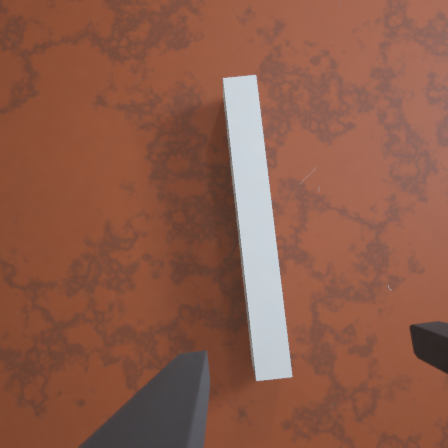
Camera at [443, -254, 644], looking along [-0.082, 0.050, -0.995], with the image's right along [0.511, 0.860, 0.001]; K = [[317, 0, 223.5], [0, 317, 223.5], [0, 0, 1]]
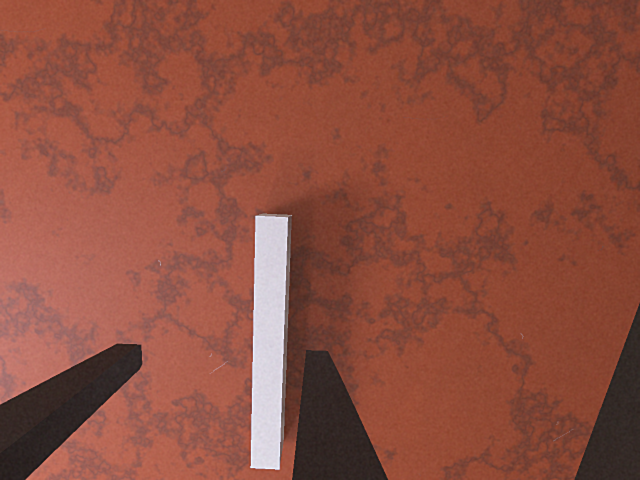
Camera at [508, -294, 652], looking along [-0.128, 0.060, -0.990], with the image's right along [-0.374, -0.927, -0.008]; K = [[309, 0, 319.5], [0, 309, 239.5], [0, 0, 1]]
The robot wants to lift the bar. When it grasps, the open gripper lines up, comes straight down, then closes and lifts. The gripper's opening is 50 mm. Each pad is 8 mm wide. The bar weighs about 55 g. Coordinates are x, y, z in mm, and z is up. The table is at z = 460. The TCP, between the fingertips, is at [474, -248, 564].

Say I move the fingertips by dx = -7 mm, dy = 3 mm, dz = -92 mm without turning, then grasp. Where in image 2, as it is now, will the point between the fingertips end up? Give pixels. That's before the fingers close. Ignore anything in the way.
[272, 289]

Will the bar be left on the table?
No
